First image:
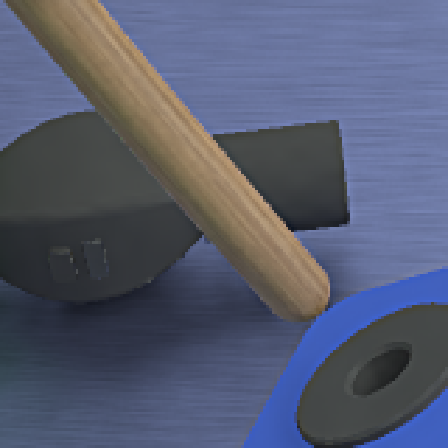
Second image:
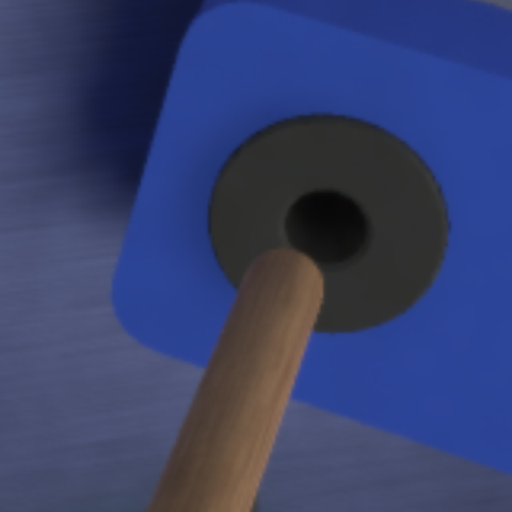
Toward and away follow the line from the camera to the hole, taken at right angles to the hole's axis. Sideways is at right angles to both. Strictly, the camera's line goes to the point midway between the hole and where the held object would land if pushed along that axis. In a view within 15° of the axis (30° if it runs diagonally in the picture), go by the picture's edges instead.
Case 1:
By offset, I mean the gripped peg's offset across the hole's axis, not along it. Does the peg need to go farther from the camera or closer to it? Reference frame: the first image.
Closer to the camera, by 1.0 mm.
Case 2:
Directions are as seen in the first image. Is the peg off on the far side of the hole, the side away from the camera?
Yes
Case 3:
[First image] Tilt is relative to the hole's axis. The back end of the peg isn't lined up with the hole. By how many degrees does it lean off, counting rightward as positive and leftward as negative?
-4°
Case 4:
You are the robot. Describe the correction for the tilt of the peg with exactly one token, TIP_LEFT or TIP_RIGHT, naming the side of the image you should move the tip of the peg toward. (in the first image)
TIP_LEFT
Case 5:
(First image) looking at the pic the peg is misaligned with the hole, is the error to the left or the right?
to the left
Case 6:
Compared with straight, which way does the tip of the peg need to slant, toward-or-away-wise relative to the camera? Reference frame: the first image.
Toward the camera
